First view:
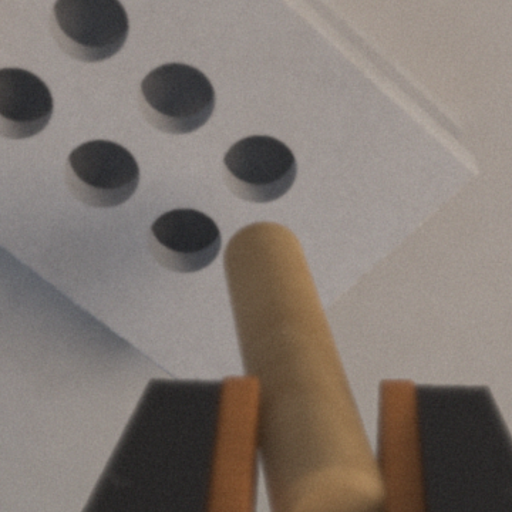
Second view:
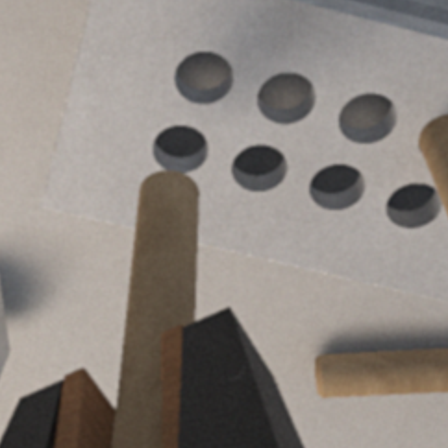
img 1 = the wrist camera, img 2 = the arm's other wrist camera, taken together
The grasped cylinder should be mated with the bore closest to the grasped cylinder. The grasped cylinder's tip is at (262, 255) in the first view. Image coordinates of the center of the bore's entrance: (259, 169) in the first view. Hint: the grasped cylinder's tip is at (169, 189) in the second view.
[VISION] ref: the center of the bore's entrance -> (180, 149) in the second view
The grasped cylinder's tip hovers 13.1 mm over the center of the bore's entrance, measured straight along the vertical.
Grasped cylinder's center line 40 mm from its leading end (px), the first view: (329, 505)
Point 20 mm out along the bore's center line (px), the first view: (262, 270)
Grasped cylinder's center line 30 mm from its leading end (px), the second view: (155, 389)
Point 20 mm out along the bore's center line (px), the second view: (179, 236)
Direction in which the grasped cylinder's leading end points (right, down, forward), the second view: [0.08, -0.65, 0.76]
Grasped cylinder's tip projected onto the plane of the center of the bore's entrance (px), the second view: (171, 136)
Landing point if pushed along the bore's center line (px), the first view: (260, 191)
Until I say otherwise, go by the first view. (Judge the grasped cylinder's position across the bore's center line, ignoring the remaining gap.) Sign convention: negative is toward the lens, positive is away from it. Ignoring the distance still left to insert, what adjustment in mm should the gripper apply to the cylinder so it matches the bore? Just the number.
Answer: -2.4
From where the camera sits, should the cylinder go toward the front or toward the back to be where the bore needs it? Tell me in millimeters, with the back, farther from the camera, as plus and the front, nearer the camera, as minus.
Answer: -2.4 mm
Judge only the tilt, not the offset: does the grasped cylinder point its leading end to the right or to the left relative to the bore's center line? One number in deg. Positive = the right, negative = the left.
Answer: -5
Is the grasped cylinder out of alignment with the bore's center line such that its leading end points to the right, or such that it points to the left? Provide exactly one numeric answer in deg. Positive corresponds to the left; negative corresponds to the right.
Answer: +5
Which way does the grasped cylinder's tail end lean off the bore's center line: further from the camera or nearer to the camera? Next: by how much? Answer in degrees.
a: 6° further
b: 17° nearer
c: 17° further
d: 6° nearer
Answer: d
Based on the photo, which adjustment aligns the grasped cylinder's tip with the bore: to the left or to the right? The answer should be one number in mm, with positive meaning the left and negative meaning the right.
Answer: 0.0
